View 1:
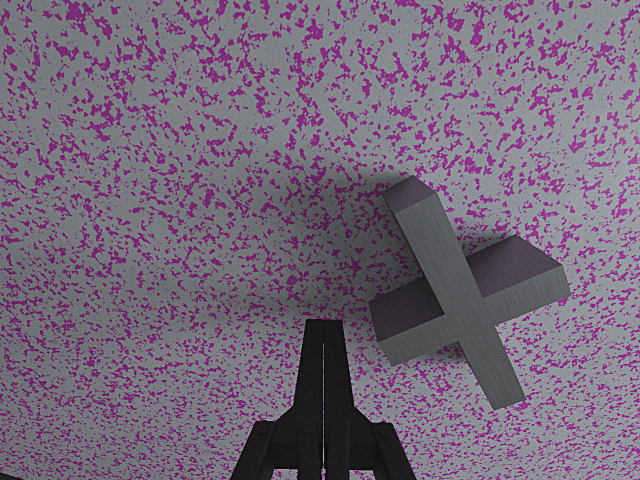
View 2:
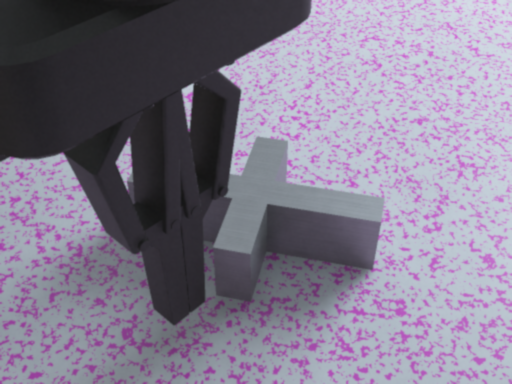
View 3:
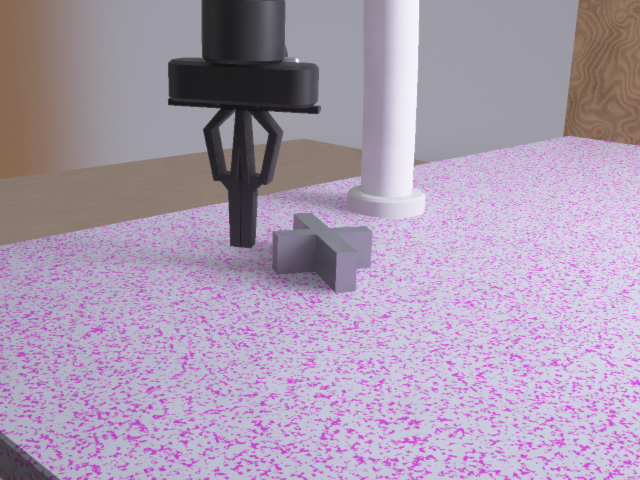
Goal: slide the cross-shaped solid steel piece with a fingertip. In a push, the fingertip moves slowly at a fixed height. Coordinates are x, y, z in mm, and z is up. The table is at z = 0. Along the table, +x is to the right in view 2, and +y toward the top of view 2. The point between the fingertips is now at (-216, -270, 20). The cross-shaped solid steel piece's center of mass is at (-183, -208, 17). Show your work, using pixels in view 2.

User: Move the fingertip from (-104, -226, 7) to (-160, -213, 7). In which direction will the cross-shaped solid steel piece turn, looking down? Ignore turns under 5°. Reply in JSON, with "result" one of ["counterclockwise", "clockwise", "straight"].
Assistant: Center of mass: (253, 213)
Path: (410, 253) to (299, 234)
The line of the push goes through the center of mass.
That leaves almost no lever to turn it.
Answer: {"result": "straight"}
